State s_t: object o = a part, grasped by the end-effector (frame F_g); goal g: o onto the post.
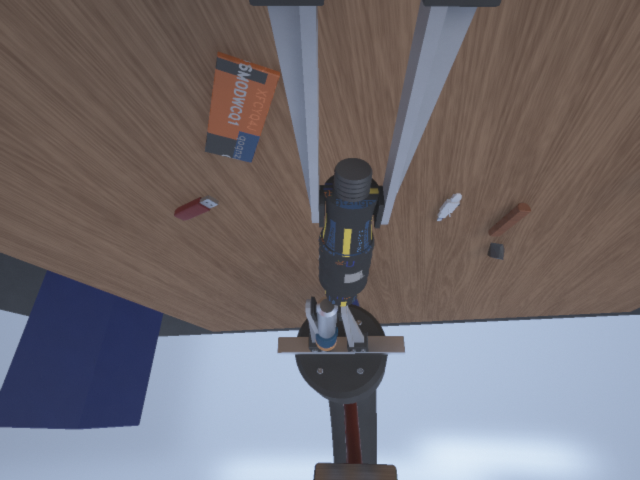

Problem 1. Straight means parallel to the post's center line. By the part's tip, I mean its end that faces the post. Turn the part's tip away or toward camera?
away
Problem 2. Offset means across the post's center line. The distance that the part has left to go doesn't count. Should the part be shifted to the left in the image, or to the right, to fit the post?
It should be shifted to the left.
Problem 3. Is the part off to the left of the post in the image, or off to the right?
It's off to the right.
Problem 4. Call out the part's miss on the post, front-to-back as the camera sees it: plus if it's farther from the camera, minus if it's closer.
+7.3 mm
